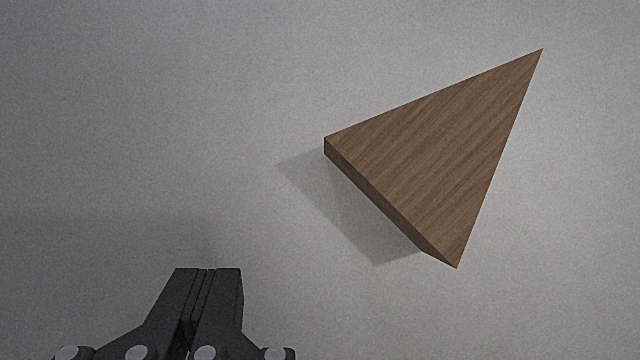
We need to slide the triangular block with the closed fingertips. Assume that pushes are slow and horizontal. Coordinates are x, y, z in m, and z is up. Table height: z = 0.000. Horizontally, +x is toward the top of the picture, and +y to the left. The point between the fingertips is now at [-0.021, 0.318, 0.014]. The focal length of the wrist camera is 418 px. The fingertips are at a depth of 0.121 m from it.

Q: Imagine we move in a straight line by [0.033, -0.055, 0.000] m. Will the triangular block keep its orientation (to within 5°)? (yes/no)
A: yes

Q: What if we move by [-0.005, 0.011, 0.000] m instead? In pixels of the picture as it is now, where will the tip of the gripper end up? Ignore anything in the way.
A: [171, 302]

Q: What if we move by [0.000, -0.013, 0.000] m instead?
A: [255, 284]
